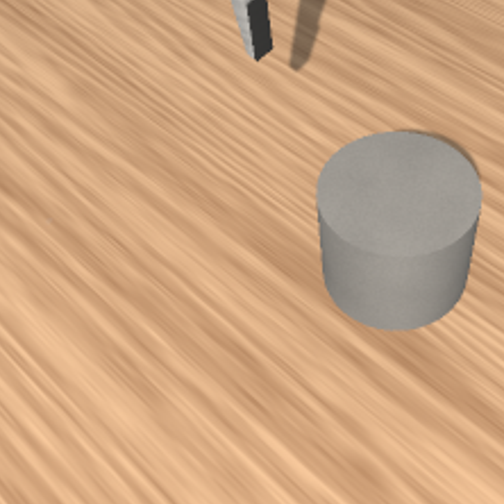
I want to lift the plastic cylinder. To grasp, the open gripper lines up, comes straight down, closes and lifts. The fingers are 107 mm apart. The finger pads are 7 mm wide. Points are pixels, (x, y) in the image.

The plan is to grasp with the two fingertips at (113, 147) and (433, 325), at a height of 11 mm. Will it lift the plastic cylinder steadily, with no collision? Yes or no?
No
